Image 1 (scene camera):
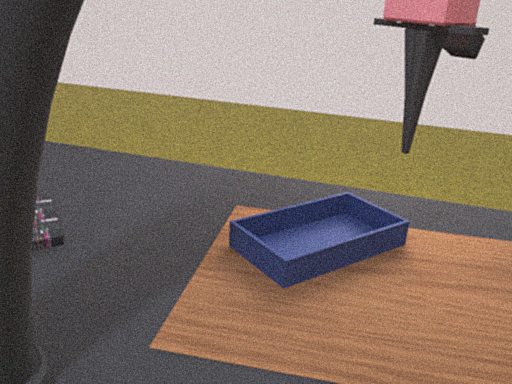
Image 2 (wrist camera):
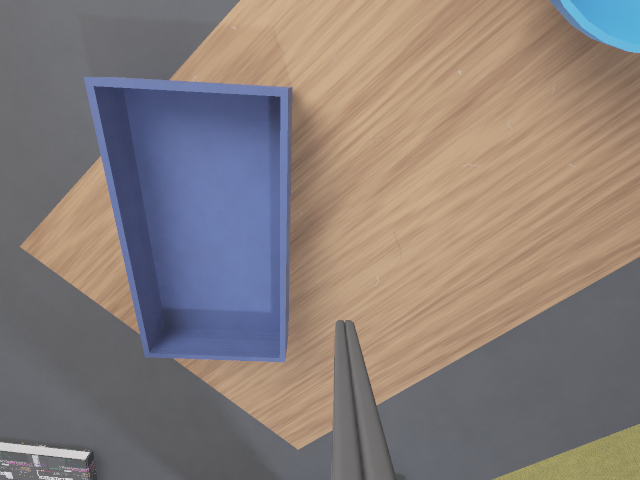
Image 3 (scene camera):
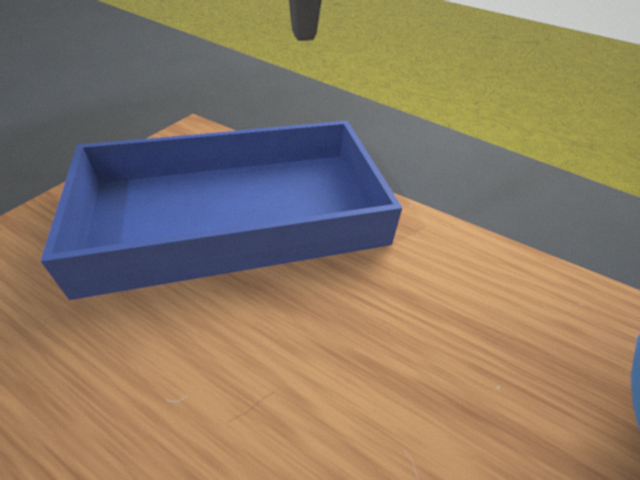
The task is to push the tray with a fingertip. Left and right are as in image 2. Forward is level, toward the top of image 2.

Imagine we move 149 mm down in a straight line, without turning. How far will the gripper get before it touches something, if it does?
About 134 mm
